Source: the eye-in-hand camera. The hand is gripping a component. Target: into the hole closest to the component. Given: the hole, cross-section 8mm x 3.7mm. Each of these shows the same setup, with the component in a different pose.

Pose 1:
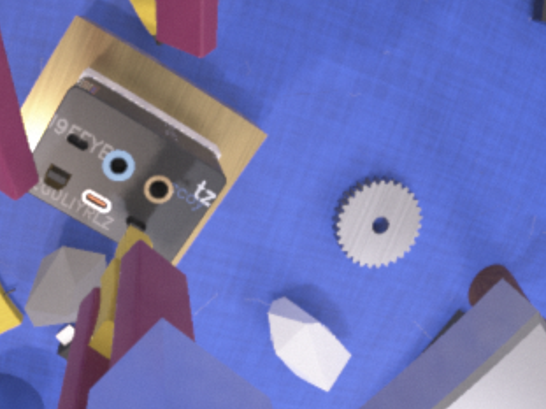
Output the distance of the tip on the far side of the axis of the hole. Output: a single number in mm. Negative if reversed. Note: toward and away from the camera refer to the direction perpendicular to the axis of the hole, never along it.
0

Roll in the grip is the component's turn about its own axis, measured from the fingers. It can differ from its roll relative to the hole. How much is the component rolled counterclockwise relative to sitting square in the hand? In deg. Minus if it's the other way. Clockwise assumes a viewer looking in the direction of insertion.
+9

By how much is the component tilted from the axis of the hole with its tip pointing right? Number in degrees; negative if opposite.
0

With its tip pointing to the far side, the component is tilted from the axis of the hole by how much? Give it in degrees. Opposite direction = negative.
0

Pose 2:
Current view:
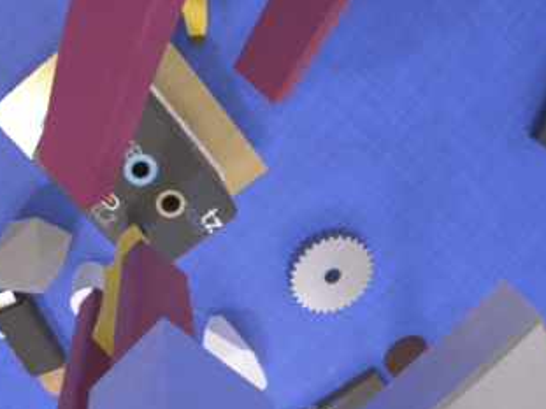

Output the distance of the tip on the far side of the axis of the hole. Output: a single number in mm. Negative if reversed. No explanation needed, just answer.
0

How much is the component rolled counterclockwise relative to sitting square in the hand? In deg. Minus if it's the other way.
-12

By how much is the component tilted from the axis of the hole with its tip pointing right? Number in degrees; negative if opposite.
+3

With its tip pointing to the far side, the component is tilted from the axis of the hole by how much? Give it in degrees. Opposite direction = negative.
+5

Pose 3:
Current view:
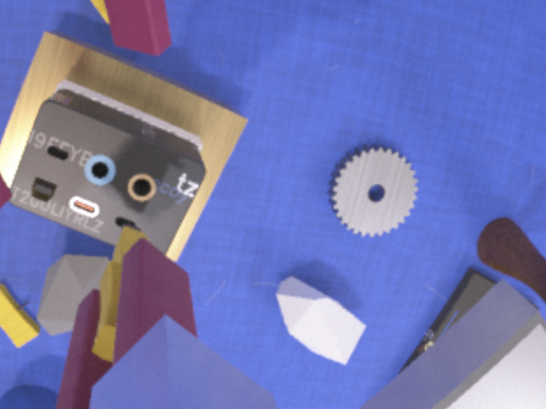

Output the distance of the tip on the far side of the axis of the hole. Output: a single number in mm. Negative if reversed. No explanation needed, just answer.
-2

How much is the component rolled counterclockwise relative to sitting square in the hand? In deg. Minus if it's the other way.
+18

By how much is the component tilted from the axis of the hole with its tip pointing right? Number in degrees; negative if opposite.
-1

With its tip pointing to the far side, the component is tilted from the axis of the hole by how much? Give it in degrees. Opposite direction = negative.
0

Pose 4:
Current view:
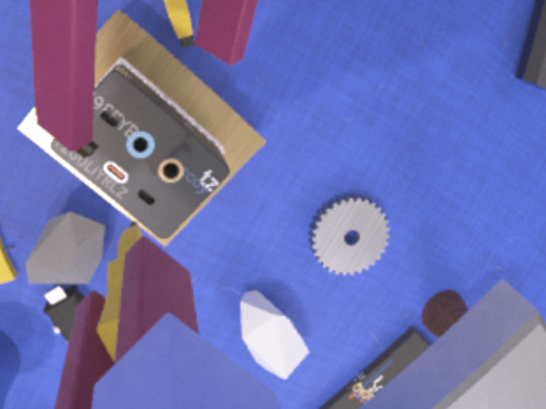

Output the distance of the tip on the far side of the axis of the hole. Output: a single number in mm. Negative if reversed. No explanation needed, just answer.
0

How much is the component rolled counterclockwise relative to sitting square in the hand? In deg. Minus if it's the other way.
-26

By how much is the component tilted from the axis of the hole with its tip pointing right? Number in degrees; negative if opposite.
0

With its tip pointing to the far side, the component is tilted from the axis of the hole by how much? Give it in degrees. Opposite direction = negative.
0

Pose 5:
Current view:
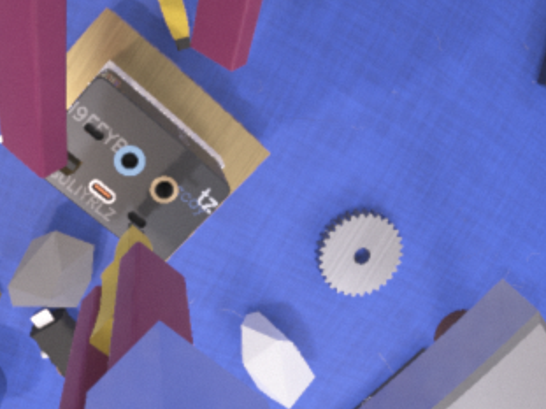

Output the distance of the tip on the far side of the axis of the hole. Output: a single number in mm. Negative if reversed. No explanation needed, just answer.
0

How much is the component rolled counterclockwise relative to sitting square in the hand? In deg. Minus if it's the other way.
0

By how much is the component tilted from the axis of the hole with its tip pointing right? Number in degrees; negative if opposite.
0

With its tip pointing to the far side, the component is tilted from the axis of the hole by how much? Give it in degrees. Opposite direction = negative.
0

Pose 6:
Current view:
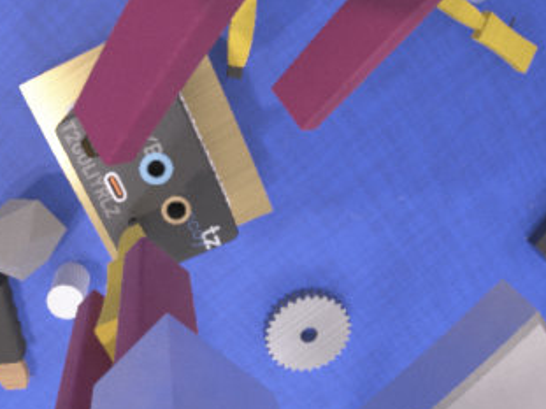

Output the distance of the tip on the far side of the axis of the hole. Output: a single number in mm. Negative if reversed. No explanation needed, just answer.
0

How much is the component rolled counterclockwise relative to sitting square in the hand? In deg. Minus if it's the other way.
-24

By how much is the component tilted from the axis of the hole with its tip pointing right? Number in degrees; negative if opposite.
0

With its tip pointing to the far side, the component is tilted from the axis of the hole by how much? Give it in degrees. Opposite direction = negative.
0

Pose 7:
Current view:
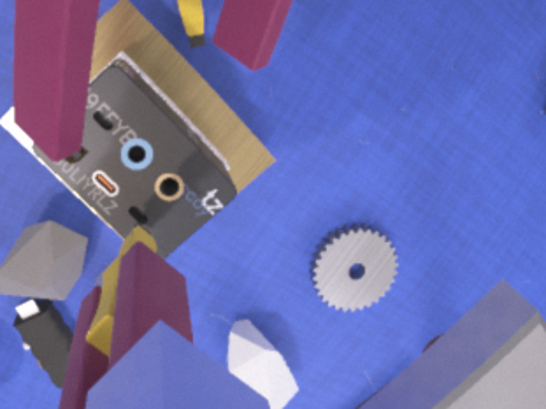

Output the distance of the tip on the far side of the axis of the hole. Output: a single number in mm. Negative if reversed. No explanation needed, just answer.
+3

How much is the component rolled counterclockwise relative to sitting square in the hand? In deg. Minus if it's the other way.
0

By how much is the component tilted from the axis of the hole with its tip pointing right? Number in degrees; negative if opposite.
+2

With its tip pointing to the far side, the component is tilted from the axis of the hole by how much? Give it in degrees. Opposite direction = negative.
0

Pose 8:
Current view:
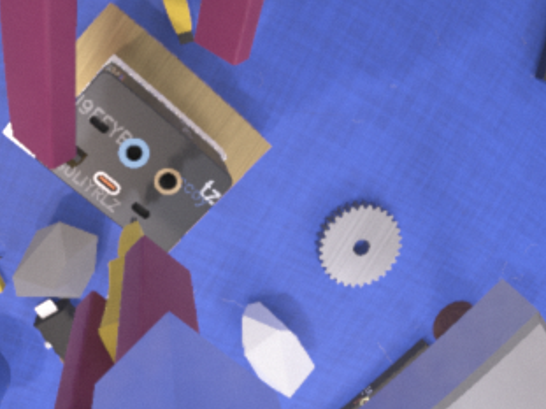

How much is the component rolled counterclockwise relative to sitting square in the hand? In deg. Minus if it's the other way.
-28

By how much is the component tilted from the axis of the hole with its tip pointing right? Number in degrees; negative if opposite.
0

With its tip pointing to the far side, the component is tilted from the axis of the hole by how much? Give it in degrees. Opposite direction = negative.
-1
